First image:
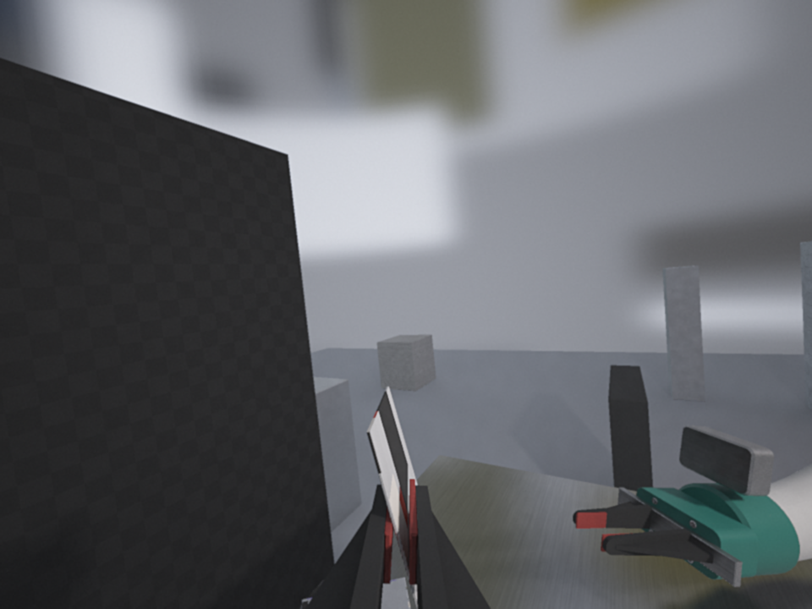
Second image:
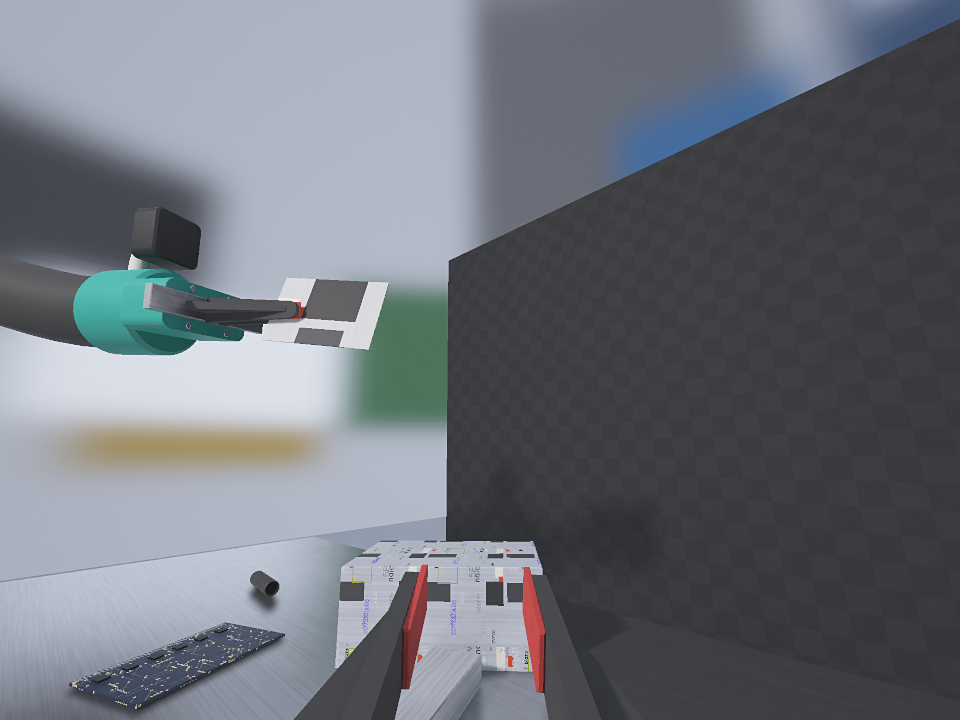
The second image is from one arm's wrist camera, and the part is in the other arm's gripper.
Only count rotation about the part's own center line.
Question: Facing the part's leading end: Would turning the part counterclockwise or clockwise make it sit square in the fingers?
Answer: counterclockwise
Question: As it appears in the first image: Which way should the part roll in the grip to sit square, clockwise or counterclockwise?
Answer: clockwise
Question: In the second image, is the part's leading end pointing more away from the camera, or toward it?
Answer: toward
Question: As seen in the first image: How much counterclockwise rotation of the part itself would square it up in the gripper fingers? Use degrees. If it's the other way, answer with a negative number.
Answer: -18
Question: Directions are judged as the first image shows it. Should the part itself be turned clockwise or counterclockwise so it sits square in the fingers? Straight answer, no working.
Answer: clockwise
